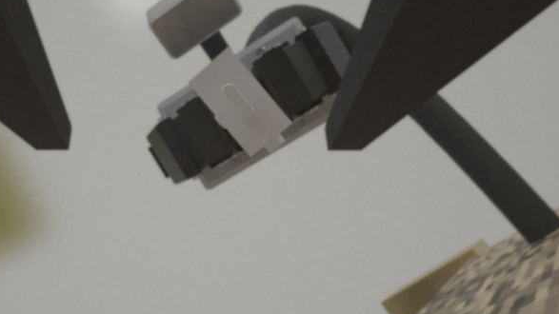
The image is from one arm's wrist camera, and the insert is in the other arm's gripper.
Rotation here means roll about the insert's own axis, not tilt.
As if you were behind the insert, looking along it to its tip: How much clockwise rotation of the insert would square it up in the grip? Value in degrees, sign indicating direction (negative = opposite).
-9
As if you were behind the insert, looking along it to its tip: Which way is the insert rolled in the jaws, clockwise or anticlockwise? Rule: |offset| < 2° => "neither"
Clockwise
